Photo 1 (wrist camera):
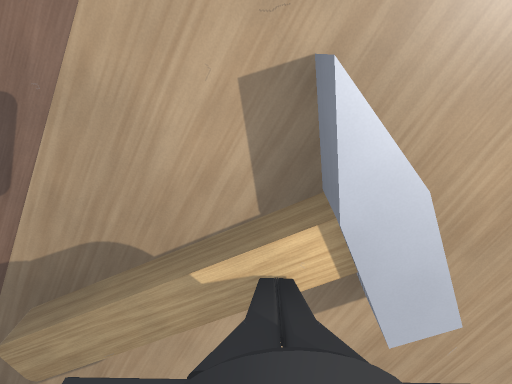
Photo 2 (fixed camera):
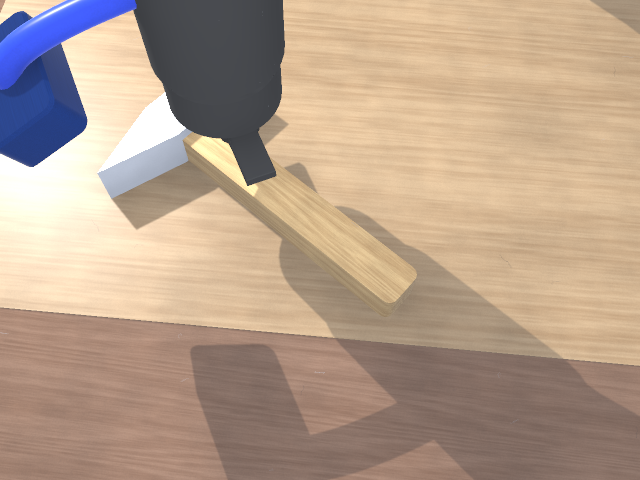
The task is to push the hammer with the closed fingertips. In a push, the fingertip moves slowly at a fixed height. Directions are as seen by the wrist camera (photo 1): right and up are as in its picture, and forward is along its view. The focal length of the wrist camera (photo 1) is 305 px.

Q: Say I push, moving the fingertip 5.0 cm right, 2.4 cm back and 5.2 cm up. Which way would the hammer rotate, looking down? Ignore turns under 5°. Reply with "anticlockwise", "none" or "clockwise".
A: clockwise
